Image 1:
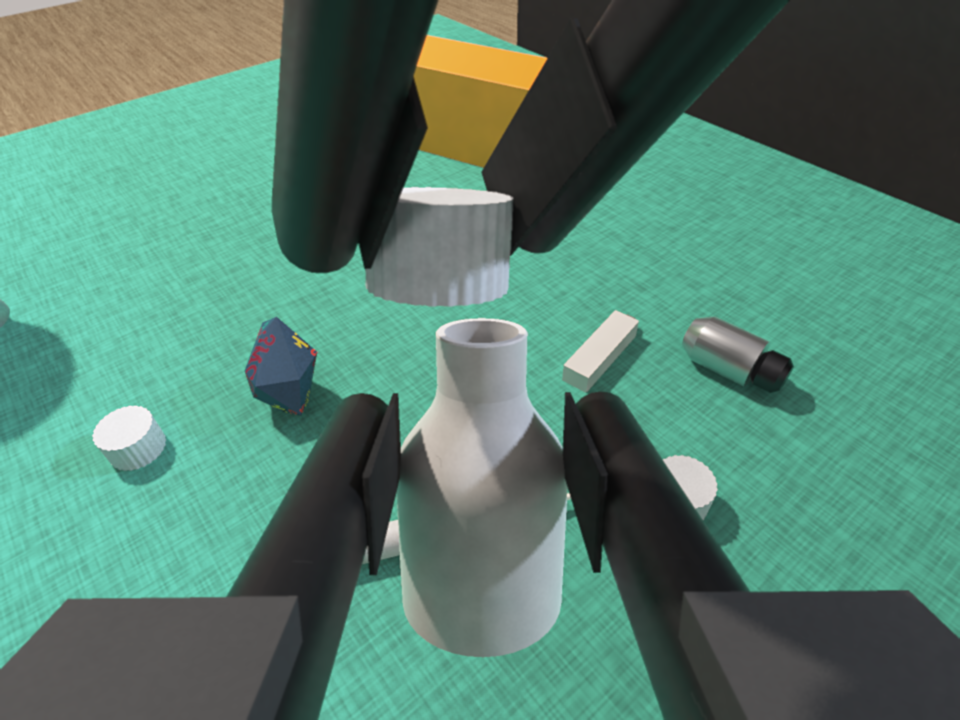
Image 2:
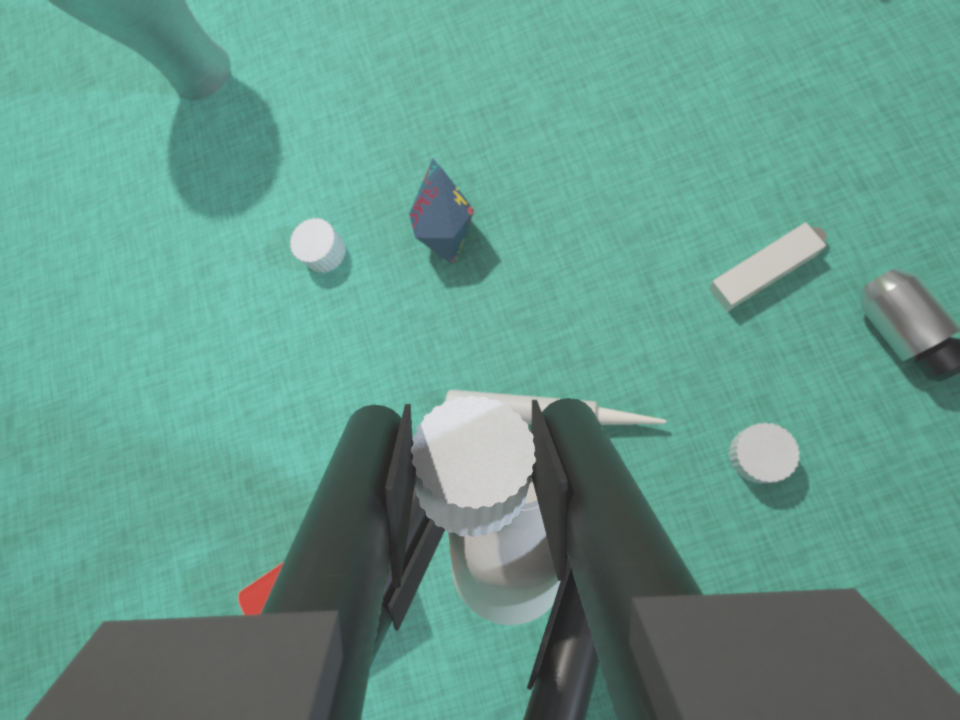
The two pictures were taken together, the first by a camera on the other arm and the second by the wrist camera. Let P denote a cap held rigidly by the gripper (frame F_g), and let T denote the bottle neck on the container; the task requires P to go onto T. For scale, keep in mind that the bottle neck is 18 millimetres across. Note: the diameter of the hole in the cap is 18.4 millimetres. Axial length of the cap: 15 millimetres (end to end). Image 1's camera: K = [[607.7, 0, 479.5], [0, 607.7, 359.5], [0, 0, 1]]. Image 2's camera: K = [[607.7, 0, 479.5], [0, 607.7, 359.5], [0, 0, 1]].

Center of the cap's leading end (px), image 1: [437, 286]
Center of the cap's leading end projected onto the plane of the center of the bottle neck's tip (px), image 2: [472, 503]
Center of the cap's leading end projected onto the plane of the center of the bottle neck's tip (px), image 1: [439, 350]
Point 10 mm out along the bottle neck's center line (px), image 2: [522, 454]
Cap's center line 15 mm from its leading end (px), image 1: [438, 197]
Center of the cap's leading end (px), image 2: [471, 481]
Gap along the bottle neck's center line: 11.5 mm
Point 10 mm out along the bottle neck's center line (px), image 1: [481, 281]

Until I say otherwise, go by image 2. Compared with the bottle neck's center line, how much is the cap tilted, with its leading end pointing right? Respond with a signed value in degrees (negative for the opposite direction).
-2

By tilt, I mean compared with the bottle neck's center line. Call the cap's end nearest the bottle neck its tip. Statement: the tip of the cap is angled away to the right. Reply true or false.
false

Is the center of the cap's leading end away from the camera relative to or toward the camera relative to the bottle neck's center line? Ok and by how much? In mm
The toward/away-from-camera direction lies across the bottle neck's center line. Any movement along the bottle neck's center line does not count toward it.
Toward, 8.1 mm

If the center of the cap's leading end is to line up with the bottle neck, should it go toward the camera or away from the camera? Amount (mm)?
Away, 8.1 mm
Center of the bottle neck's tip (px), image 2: [519, 474]
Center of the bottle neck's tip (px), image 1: [481, 331]

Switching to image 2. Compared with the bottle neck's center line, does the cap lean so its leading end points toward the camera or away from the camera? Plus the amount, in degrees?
Away, 1°
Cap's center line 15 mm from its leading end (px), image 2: [473, 449]

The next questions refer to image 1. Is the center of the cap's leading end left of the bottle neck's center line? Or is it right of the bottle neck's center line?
Left

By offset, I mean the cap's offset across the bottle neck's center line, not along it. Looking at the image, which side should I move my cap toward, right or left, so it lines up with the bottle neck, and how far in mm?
Right, 8.0 mm
